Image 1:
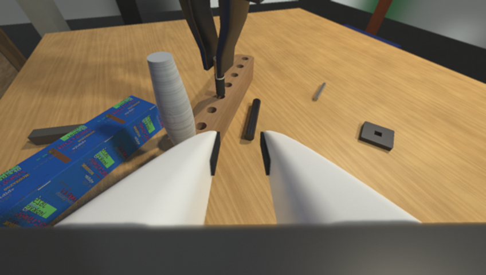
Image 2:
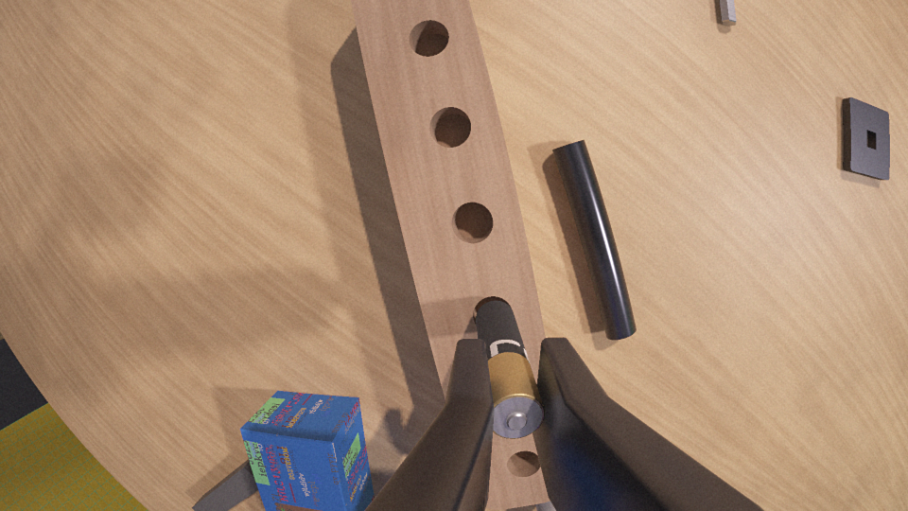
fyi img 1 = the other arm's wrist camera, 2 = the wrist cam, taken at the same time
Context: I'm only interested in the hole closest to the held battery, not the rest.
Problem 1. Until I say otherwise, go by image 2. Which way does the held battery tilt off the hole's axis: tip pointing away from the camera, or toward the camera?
Toward
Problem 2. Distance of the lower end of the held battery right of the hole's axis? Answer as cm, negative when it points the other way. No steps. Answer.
0.1
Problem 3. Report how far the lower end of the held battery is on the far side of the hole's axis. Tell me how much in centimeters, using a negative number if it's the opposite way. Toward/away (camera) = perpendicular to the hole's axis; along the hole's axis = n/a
-0.1
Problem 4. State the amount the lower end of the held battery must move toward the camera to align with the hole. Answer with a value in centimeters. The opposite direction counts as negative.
-0.1
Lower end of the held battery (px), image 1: [220, 93]
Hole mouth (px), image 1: [220, 96]
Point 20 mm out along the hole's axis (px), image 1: [219, 81]
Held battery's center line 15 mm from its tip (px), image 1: [220, 82]
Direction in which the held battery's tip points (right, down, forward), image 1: [-0.04, 0.58, 0.81]
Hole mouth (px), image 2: [492, 315]
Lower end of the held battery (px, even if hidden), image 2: [494, 317]
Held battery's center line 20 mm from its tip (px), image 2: [502, 353]
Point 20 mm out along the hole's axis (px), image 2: [493, 341]
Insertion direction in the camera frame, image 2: [0.08, -0.16, 0.98]
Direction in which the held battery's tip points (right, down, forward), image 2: [0.00, -0.27, 0.96]
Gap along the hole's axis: 0.4 cm
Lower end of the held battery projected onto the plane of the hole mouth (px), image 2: [494, 313]
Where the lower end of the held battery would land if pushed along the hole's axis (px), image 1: [220, 96]
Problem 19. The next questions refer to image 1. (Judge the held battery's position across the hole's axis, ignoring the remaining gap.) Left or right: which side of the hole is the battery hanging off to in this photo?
right
